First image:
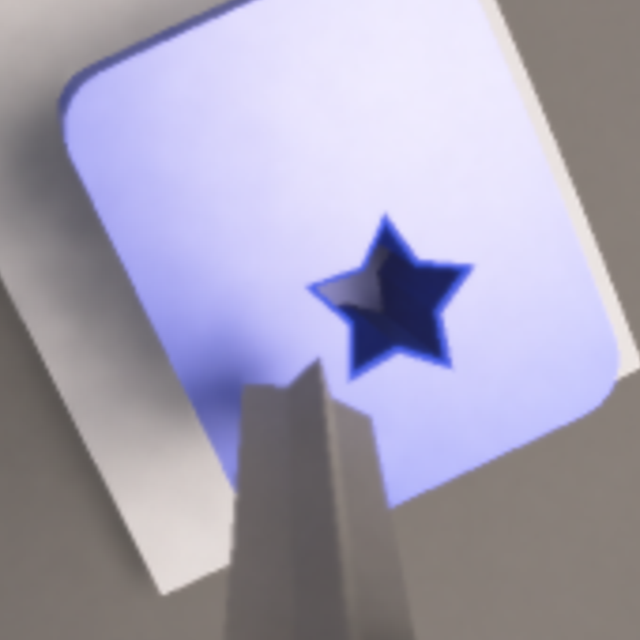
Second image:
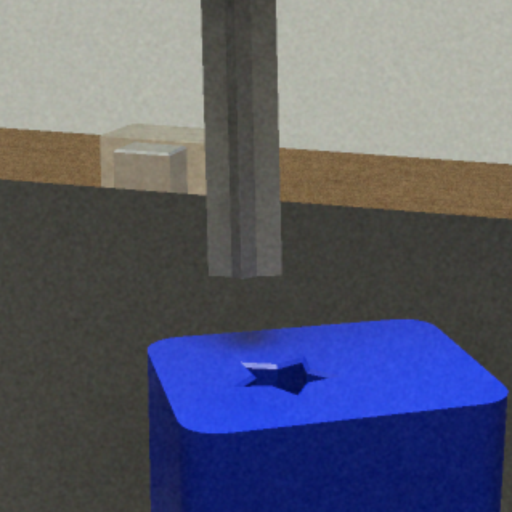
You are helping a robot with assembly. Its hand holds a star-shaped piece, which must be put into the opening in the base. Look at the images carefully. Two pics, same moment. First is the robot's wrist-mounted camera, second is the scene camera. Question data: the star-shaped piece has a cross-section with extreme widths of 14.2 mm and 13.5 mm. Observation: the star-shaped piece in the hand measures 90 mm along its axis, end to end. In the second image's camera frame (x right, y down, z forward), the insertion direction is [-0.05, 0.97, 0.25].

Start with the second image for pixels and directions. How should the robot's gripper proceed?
Swing the star-shaped piece's back end 9° closer to the camera, pivoting on its tip. Twist it 20° counterclockwise, as seen from its back end. Shift the star-shaped piece 7 mm right and 15 mm closer to the camera. Then push it straight in.
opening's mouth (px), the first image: (393, 303)
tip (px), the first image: (301, 419)
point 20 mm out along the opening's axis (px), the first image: (435, 334)
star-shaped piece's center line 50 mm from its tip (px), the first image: (311, 604)
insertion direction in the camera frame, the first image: [-0.07, -0.31, 0.95]
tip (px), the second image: (247, 274)
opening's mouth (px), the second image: (283, 375)
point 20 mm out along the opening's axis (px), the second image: (285, 273)
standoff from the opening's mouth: 15 mm
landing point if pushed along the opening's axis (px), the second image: (246, 348)
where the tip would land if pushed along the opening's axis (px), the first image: (280, 389)
